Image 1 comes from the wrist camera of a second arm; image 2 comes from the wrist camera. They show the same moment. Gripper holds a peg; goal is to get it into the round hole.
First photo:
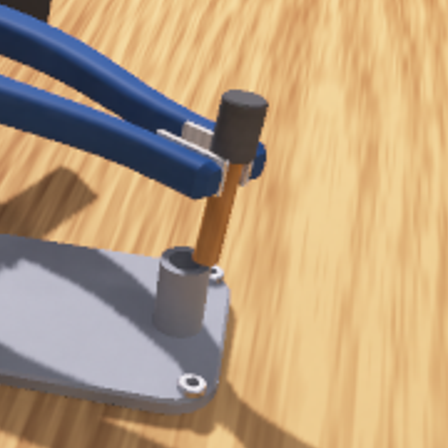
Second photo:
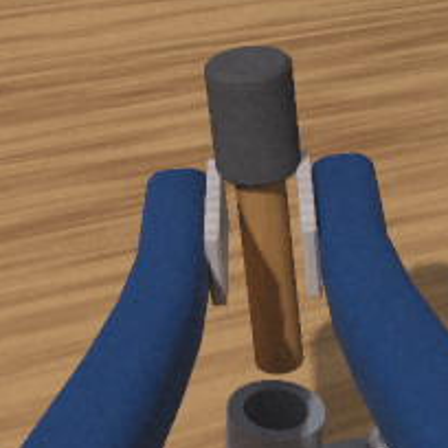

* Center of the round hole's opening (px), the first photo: (185, 260)
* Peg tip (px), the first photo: (205, 259)
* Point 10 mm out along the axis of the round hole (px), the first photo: (190, 223)
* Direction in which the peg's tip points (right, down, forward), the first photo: [-0.13, 0.89, 0.45]
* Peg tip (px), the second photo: (279, 360)
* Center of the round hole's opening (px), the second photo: (276, 409)
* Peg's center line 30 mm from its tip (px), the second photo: (254, 131)
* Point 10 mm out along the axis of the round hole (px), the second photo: (281, 335)
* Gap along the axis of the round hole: 3 mm
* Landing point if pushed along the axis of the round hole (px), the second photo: (277, 382)
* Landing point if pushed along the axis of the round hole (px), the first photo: (203, 271)
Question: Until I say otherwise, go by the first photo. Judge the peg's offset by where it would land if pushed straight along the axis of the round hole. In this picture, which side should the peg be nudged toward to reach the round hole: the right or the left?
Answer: It should be nudged toward the left.
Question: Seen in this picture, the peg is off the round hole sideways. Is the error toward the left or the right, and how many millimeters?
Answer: Toward the right, 4 mm
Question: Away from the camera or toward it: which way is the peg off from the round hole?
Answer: toward
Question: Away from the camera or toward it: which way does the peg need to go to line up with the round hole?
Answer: away
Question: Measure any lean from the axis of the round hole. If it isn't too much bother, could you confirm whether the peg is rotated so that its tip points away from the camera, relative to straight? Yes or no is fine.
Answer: No
